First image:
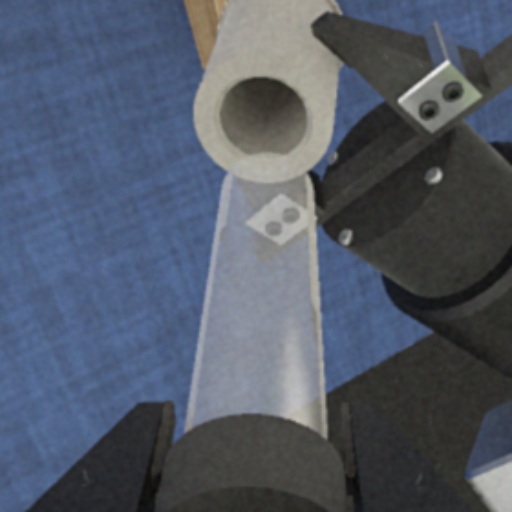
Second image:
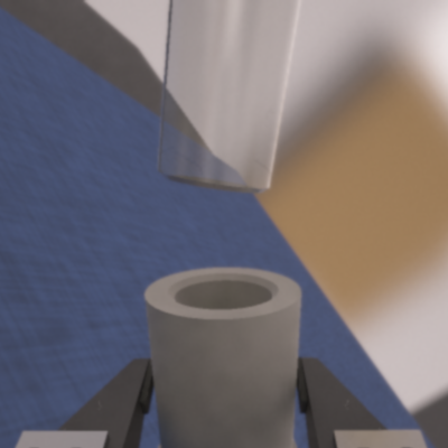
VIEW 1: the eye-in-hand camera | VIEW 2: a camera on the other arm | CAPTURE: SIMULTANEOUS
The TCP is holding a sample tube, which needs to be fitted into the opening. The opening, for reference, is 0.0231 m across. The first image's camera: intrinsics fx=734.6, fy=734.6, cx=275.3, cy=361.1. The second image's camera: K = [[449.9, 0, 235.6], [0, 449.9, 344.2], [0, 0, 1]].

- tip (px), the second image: (213, 183)

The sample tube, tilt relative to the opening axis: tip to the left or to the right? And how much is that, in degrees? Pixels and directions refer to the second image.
9 deg left

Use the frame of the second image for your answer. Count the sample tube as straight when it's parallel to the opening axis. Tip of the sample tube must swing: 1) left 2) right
2
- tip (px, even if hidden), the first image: (267, 194)
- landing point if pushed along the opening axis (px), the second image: (217, 299)
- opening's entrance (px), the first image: (262, 122)
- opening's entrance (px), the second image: (223, 289)

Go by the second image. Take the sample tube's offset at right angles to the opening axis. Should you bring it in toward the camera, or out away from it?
Out away from it

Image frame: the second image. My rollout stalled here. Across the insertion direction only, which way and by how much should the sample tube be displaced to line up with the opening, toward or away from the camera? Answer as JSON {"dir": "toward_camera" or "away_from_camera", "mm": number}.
{"dir": "away_from_camera", "mm": 7}
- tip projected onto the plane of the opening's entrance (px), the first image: (278, 142)
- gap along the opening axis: 24 mm
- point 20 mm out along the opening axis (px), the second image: (221, 200)
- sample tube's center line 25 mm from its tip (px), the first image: (265, 247)
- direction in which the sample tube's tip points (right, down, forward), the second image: [-0.15, 0.90, 0.41]
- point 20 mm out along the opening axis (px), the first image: (253, 164)

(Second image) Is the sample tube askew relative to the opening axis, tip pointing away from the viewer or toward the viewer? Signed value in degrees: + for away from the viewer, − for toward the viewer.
-1
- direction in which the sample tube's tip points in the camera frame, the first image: [0.01, -0.63, 0.77]
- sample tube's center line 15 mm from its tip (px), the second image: (223, 98)
